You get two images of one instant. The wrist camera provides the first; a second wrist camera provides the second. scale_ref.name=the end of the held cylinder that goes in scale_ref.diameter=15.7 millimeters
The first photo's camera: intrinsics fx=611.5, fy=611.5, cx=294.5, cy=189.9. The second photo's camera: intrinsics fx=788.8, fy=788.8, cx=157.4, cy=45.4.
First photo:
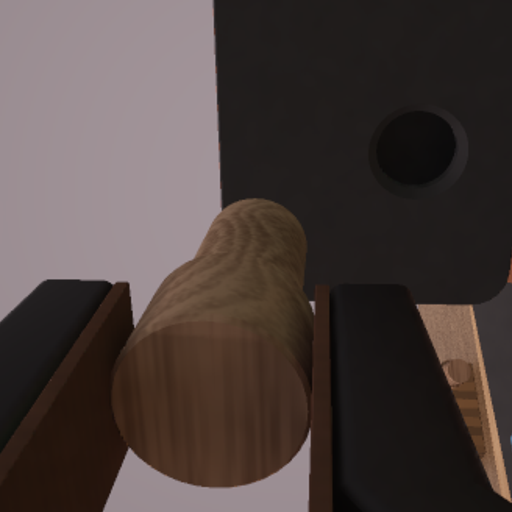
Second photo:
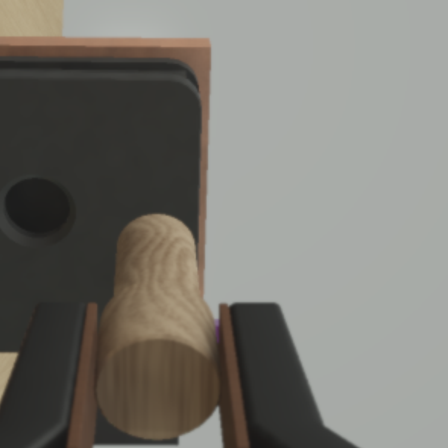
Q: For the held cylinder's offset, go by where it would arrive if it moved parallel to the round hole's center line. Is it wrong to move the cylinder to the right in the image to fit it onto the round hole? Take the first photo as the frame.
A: No
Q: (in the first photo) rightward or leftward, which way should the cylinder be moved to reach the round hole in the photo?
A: rightward
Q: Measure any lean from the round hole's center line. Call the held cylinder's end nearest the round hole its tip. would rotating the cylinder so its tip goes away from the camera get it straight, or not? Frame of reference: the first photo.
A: no
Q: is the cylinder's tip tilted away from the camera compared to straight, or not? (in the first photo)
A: yes
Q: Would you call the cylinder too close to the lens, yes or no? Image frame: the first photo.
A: No
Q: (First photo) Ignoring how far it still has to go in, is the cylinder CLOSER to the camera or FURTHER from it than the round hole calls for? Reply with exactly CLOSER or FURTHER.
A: FURTHER
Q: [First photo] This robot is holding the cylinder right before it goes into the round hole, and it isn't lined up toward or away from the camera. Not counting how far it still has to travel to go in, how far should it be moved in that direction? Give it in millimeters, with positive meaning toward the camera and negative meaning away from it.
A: +3.7 mm
